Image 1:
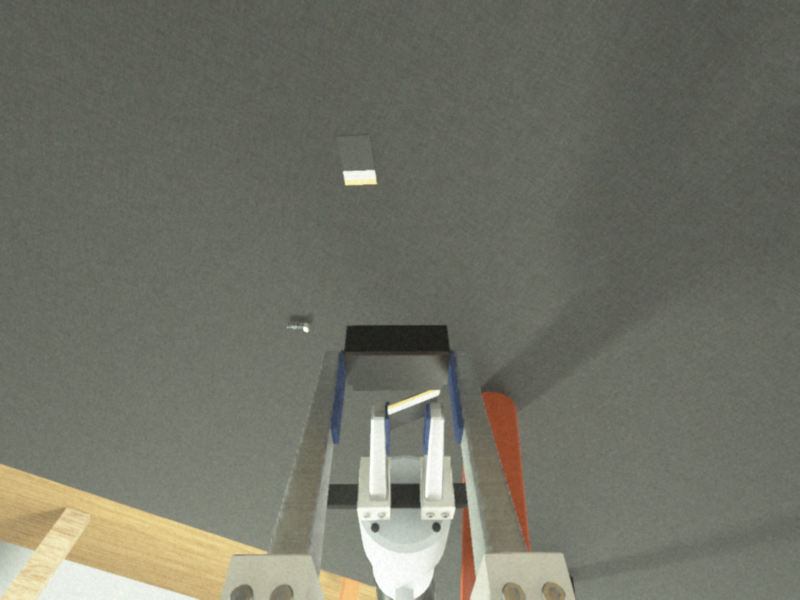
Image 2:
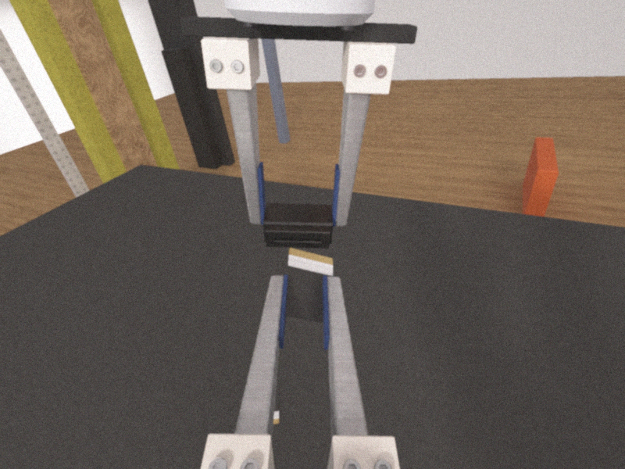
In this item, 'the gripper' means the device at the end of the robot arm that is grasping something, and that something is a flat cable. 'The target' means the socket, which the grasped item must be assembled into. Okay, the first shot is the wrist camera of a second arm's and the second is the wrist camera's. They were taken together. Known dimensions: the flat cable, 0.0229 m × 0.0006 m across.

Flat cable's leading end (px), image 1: x=414, y=395
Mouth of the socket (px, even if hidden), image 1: x=397, y=379
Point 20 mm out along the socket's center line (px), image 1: x=397, y=407
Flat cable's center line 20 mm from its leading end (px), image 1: x=412, y=411
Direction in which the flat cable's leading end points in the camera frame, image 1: [0.01, -0.54, -0.84]
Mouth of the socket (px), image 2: x=297, y=240
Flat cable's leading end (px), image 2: x=311, y=253
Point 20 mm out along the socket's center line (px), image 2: x=296, y=267
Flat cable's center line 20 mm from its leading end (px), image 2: x=310, y=289
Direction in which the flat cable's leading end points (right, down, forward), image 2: [0.02, -0.80, 0.60]
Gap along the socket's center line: 10.4 mm
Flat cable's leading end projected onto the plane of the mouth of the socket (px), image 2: x=311, y=239
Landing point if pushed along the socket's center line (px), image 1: x=415, y=380

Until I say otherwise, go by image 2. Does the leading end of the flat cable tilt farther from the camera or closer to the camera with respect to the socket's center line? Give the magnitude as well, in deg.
14° closer

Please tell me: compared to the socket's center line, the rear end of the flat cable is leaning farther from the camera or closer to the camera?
Farther

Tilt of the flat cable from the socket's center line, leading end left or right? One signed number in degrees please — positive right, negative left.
0

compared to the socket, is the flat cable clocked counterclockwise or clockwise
clockwise

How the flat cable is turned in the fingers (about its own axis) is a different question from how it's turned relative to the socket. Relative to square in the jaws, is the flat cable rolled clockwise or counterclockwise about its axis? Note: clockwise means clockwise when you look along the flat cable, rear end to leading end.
Clockwise

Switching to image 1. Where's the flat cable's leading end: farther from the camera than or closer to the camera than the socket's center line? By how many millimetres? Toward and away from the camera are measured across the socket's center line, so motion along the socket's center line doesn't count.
0.2 mm closer
